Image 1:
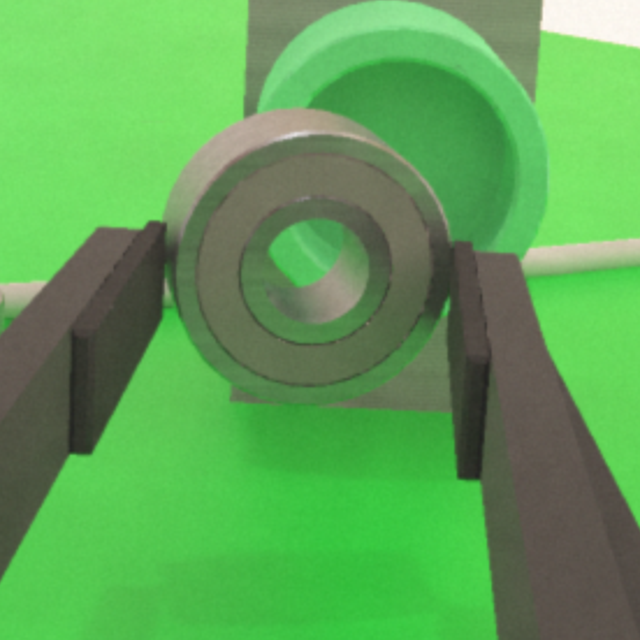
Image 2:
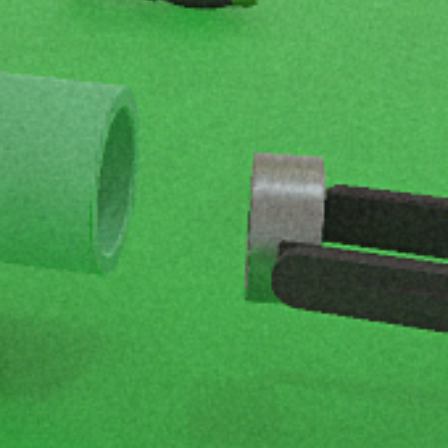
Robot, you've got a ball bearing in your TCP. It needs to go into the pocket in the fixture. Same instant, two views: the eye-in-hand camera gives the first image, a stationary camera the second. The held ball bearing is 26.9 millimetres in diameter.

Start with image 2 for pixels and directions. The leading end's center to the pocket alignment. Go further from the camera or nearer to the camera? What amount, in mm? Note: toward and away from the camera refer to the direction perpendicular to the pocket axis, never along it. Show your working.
Leading end at [249, 227], pocket at [117, 181]
Gap along the axis ≈ 27.6 mm
Pushed straight in, it lands at [100, 208]
Its miss has a component of 13.7 px nearer to the camera
Scale that way ≈ 1.27 px/mm
Offset = 13.7 / 1.27 = 10.8 mm
So: Further, 10.8 mm
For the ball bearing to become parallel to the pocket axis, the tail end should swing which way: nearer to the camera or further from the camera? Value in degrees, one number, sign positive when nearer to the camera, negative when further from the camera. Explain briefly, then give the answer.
If it were straight, the ball bearing would be seen about 81° from end-on
It's seen about 92° from end-on
Its tail end leans 92 - 81 = 11° further from the camera, so its leading end points nearer to the camera
So: +11
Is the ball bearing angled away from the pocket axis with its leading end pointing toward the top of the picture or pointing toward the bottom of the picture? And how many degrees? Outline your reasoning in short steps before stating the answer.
Leading end at [249, 227]
10 mm back along its center line: [304, 230]
If it were straight, that would be at [304, 233]
The difference has a component of 3.3 px toward the top of the picture
At about 5.58 px/mm, that's 3.3 / 5.58 = 0.6 mm
Its tail end leans asin(0.6 / 10) = 3° that way, so its leading end points toward the bottom of the picture
So: Down, 3°
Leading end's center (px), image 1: [293, 239]
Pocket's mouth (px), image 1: [399, 178]
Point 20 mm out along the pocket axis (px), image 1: [408, 215]
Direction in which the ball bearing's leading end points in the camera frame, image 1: [-0.23, -0.23, 0.95]
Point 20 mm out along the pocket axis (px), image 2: [221, 194]
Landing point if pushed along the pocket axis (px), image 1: [296, 184]
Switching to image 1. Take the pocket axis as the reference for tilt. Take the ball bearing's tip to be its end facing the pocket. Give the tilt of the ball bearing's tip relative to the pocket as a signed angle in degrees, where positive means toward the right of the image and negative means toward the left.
-11°
